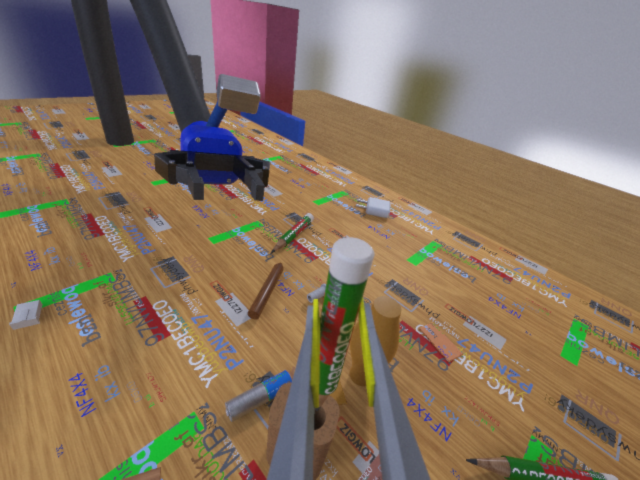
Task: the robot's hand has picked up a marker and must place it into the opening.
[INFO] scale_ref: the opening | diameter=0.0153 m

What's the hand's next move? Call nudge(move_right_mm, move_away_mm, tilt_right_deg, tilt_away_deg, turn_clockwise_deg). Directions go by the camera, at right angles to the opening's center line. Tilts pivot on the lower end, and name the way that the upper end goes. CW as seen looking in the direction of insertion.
nudge(-1.6, 4.9, 1, -1, 0)

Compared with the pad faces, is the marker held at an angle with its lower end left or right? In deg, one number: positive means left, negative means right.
11

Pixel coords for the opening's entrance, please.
[312, 415]

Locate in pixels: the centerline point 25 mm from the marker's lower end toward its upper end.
[323, 383]

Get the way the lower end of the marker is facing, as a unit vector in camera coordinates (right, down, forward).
[-0.12, 0.82, 0.56]

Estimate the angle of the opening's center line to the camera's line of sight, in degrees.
25

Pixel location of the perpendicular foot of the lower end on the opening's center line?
[316, 399]

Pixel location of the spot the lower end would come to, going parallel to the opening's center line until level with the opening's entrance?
[313, 425]
